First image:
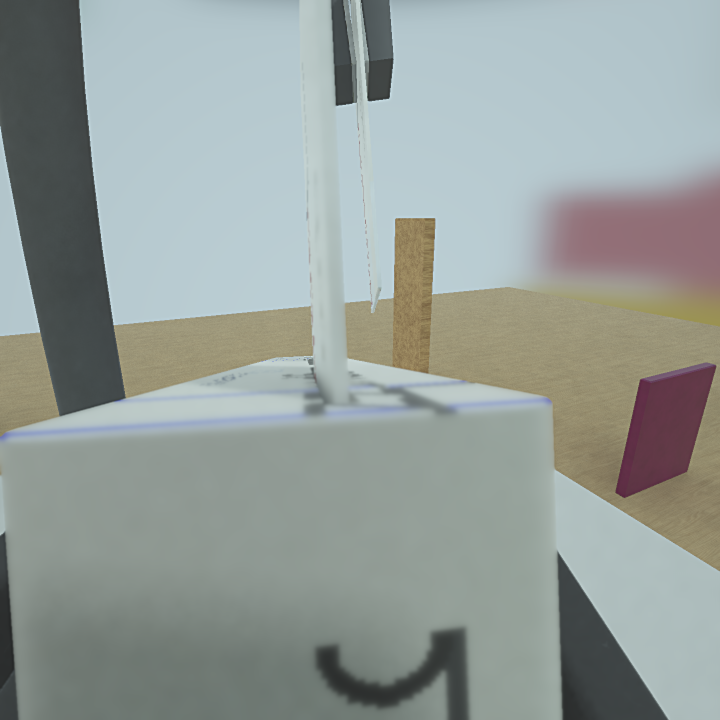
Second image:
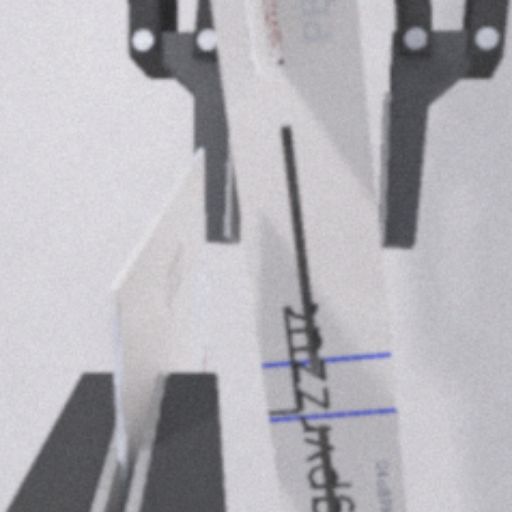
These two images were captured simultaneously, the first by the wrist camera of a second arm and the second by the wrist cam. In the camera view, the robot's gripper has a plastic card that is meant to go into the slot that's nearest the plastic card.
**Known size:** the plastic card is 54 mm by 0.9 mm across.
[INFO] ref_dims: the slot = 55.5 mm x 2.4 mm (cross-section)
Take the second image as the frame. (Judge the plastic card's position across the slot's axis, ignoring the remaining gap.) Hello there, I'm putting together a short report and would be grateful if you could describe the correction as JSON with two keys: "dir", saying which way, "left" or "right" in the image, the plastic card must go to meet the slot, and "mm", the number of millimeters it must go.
{"dir": "right", "mm": 18}
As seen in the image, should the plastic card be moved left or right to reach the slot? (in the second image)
Right
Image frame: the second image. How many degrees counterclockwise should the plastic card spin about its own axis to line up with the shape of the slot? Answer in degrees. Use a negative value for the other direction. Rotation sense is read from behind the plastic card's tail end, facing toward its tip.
8
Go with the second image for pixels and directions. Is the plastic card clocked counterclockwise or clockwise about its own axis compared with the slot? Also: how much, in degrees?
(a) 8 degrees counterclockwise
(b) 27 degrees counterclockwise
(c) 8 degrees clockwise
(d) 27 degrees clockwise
c
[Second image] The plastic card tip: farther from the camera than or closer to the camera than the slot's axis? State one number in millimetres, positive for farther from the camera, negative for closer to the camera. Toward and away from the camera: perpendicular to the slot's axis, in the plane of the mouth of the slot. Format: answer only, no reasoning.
7
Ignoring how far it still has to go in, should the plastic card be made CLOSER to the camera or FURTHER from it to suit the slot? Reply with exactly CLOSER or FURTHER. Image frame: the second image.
CLOSER
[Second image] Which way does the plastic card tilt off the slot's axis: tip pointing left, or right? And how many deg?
Left, 2 degrees
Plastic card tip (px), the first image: (375, 303)
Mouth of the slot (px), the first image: (311, 361)
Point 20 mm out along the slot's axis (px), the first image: (308, 291)
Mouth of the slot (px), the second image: (301, 254)
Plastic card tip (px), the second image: (203, 282)
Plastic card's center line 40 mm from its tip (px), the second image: (178, 358)
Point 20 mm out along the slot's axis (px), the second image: (297, 281)
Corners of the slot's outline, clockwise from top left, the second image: (279, 126), (291, 125), (321, 373), (310, 374)
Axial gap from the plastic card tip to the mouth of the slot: 16 mm
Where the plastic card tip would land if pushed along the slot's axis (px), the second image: (213, 261)
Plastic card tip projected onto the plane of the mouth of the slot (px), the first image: (378, 358)
